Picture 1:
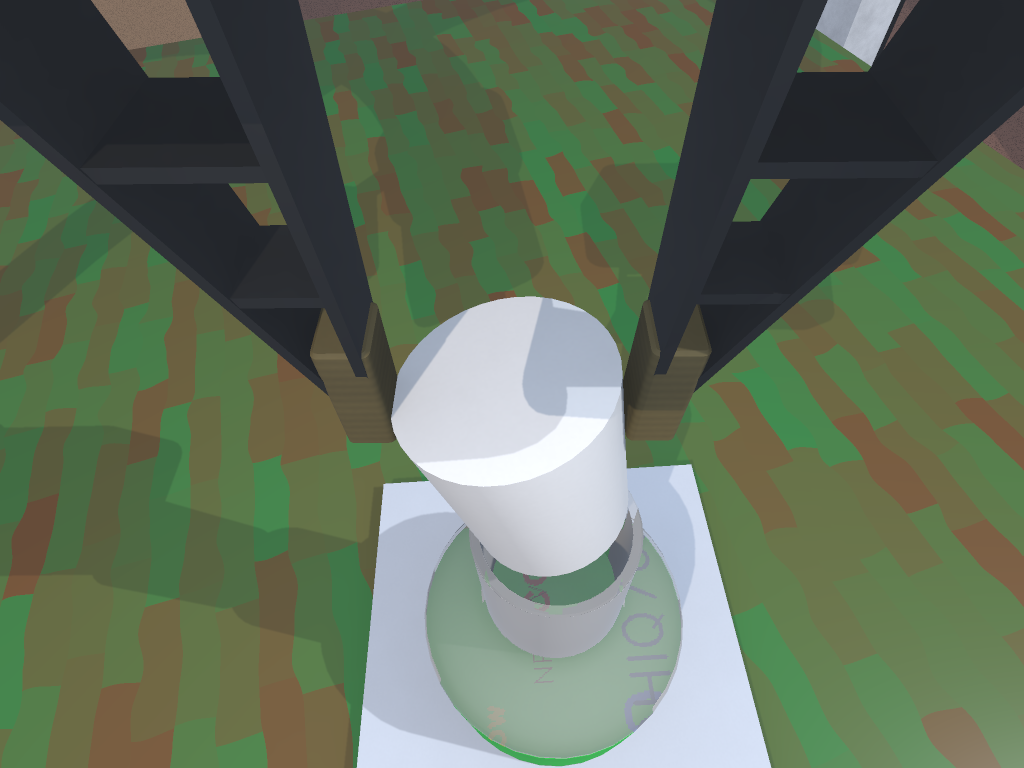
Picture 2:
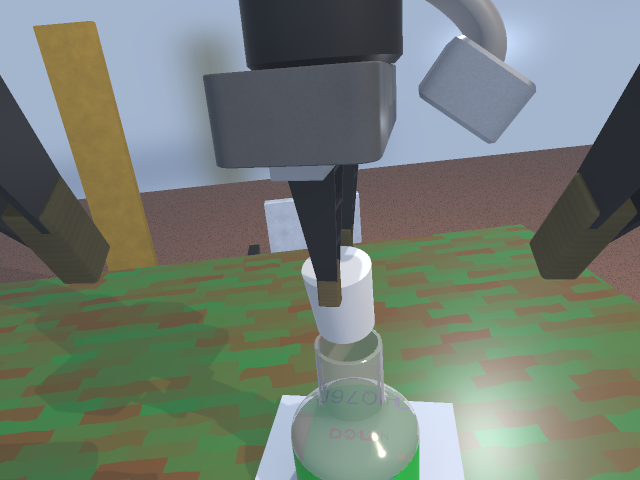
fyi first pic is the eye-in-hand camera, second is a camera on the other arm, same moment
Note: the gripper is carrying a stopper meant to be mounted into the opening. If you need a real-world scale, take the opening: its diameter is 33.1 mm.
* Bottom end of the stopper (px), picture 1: (548, 498)
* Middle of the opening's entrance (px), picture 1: (555, 526)
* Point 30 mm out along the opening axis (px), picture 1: (558, 458)
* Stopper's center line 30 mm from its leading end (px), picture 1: (514, 410)
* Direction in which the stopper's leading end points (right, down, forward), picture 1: [0.23, 0.61, 0.76]
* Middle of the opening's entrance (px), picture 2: (347, 342)
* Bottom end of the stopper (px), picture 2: (345, 322)
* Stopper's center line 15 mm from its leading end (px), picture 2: (342, 301)
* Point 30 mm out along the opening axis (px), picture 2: (344, 294)
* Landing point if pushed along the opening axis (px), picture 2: (347, 343)
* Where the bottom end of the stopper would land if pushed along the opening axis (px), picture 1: (547, 526)
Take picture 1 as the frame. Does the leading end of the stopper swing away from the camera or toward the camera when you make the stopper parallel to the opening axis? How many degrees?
Away, 1°
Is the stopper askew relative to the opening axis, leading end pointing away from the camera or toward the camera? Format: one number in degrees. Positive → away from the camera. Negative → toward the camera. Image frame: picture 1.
-1
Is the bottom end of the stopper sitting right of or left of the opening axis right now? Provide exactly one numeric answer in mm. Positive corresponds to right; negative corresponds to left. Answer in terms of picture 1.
-2
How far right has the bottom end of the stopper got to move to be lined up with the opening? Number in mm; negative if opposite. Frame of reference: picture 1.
+2
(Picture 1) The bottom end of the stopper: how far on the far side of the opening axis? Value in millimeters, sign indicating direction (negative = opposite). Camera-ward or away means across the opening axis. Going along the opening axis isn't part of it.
0
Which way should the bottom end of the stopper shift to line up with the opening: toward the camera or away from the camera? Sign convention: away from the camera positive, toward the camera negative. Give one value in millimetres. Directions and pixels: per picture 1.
0
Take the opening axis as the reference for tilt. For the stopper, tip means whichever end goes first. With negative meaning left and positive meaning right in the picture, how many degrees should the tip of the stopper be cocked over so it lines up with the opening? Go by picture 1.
-11°
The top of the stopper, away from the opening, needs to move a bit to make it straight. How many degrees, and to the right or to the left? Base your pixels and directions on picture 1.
11° to the right
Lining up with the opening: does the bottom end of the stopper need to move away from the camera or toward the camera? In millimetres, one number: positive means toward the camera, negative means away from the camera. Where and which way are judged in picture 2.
-2
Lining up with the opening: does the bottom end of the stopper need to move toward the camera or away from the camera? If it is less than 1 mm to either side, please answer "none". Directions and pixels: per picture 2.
Away
